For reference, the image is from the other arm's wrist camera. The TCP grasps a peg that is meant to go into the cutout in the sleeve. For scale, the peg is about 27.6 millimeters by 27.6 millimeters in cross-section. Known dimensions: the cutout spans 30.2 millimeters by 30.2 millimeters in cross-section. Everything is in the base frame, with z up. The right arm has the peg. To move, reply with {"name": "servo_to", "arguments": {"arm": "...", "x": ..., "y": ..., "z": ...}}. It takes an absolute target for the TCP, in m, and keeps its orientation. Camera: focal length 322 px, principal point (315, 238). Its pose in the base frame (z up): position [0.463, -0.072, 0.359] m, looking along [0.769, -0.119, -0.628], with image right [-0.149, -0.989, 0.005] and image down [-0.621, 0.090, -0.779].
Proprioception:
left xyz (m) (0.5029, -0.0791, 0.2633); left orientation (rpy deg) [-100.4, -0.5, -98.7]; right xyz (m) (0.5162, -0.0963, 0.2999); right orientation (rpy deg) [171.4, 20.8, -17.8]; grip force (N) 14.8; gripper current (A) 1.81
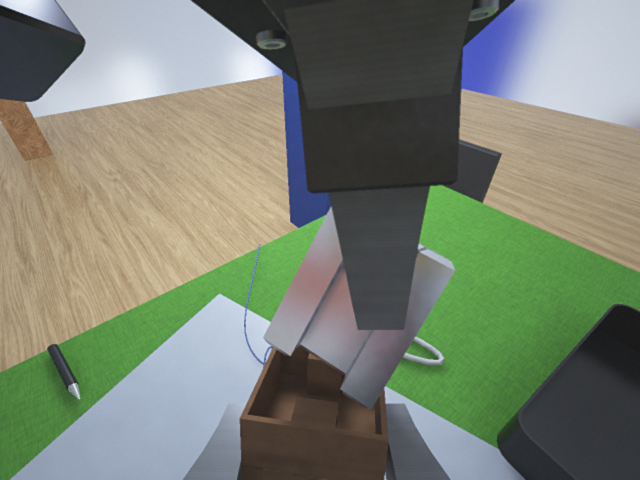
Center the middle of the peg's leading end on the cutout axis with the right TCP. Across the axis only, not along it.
{"name": "servo_to", "arguments": {"arm": "right", "x": 0.5165, "y": -0.0954, "z": 0.2999}}
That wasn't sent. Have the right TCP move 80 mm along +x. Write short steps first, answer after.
Now at (0.5162, -0.0963, 0.2999)
Move by (0.0800, 0.0000, 0.0000)
x: 0.5162 + 0.0800 = 0.5962
y: -0.0963 + 0.0000 = -0.0963
z: 0.2999 + 0.0000 = 0.2999
=> {"name": "servo_to", "arguments": {"arm": "right", "x": 0.5962, "y": -0.0963, "z": 0.2999}}
